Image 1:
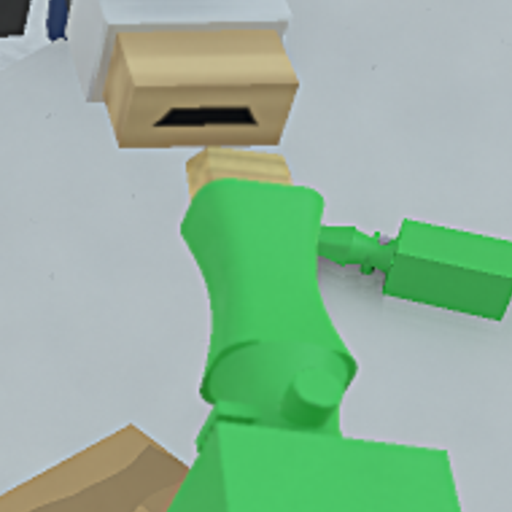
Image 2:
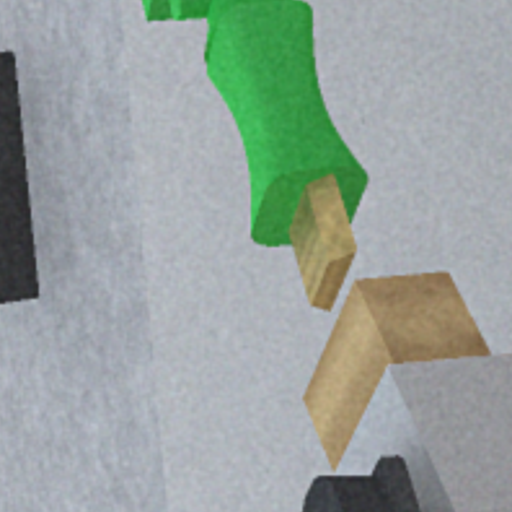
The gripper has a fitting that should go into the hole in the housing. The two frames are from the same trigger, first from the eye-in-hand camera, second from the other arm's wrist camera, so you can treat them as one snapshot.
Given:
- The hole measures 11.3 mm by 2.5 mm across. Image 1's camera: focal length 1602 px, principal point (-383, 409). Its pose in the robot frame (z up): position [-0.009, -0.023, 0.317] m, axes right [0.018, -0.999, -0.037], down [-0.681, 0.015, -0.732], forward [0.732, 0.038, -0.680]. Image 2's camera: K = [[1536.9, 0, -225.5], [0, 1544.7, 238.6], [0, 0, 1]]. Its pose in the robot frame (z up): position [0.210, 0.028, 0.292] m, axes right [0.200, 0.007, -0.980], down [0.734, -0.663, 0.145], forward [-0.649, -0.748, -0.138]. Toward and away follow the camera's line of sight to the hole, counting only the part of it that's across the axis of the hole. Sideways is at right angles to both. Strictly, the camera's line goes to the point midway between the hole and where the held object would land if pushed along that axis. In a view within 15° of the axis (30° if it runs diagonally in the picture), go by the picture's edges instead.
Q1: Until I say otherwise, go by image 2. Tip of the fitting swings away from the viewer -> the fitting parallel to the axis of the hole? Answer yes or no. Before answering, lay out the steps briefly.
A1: Tip at (331, 283)
30 mm back along its center line: (257, 40)
If it were straight, that would be at (231, 65)
The difference has a component of 13.7 px toward the viewer
At about 6.51 px/mm, that's 13.7 / 6.51 = 2.1 mm
Its rear end leans asin(2.1 / 30) = 4° that way, so its tip points away from the viewer
Final answer: no
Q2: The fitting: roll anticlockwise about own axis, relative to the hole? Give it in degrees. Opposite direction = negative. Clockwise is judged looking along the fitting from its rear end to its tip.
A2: -5
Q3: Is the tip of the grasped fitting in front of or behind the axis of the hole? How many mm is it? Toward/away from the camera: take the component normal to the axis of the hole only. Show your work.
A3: Image 2: tip at (331, 283), hole at (372, 337)
Image 1: tip at (241, 158), hole at (207, 116)
Let g be the gap along the axis, d the offset away from image 2's camera, and s the offset to the right in image 2
s ≈ -1.2 mm
In image 2 it looks 5.9 mm out along the axis: 0.85 g - 0.53 d = 5.9
In image 1 it looks 5.3 mm out along the axis: 0.66 g + 0.63 d + 0.4 s = 5.3
Solving: g = 7.7 mm, d = 1.2 mm
Final answer: behind, 1.2 mm
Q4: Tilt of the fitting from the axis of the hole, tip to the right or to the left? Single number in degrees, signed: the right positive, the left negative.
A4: -6
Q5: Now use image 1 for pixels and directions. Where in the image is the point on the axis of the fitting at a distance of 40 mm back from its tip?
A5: (291, 471)
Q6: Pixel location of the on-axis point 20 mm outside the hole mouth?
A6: (255, 243)
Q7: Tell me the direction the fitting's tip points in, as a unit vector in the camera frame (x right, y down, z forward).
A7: [0.13, -0.78, 0.61]
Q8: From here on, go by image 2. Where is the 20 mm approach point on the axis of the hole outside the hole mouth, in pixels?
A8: (296, 174)
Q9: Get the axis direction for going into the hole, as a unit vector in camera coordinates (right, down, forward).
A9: [0.11, 0.74, -0.66]
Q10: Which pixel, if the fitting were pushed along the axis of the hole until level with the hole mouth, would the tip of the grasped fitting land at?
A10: (361, 348)
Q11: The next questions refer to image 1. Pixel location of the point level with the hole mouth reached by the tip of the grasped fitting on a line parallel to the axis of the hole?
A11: (223, 112)
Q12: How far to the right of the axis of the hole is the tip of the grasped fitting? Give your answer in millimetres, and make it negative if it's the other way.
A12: +1.6
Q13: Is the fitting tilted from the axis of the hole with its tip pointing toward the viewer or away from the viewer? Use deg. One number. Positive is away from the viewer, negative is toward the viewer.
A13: 0
